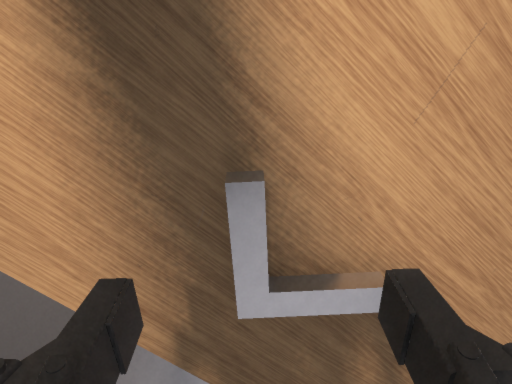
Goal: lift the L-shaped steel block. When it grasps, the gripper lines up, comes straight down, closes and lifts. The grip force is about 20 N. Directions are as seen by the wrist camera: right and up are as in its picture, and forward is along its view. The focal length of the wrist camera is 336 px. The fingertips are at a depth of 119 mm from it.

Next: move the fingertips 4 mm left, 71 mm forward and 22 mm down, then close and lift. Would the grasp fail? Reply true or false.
true
